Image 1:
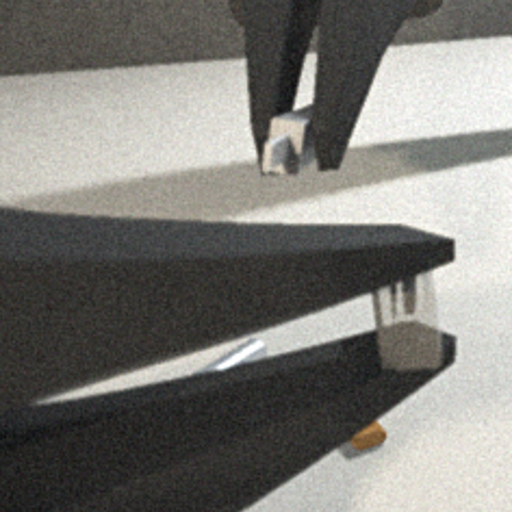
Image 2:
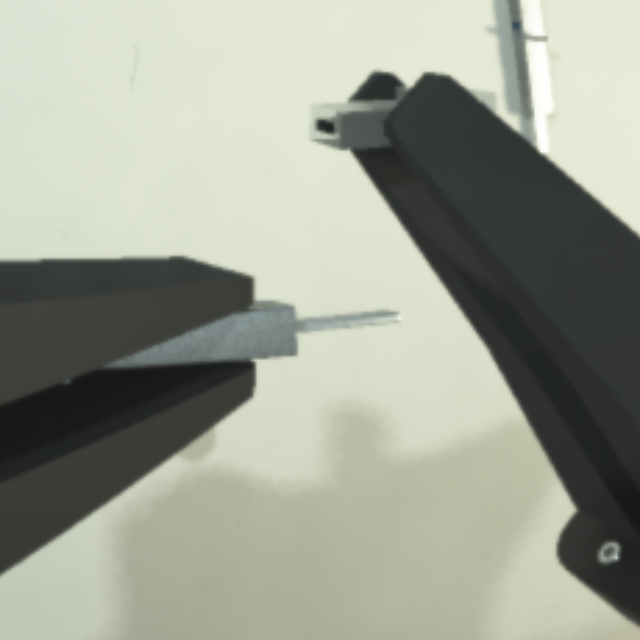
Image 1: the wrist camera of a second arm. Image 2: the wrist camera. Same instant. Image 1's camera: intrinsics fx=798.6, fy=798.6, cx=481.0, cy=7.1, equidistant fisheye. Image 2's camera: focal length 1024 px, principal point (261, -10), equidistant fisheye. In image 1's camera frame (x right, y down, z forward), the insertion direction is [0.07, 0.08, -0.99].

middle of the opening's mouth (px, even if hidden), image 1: (410, 261)
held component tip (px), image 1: (267, 157)
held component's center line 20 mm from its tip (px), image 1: (291, 142)
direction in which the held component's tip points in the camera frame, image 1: [0.05, -0.05, -1.00]
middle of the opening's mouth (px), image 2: (324, 126)
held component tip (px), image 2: (392, 315)
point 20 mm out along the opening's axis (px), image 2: (181, 135)
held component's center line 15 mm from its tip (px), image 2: (272, 327)
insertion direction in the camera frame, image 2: [0.90, 0.00, 0.43]
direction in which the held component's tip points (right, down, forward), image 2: [0.95, 0.02, 0.30]
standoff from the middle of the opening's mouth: 0.4 mm
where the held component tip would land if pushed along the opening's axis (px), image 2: (395, 315)
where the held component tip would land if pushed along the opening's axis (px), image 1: (266, 158)
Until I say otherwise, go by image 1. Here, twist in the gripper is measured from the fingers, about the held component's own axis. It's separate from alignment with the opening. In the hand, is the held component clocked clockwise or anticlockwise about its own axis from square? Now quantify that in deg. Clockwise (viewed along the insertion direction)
14° anticlockwise
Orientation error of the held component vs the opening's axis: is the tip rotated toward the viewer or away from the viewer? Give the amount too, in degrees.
7° toward
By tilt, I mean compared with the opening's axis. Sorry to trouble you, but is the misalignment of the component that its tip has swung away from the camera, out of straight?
No
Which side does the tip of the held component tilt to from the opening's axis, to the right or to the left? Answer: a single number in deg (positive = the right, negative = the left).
-4
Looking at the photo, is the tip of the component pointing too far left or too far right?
It's pointing too far left.
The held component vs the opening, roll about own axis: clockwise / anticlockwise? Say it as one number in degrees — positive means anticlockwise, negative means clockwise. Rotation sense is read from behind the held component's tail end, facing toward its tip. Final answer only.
14
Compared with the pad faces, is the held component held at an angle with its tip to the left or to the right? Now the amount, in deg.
2° left
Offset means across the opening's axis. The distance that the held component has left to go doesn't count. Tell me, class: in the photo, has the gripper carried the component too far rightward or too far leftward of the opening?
It has carried it too far leftward.
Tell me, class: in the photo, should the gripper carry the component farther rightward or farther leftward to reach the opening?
It should carry it farther rightward.
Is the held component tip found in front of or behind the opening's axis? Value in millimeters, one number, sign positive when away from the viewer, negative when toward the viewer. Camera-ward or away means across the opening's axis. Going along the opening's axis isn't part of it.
-8.8
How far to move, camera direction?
8.8 mm away from the camera.
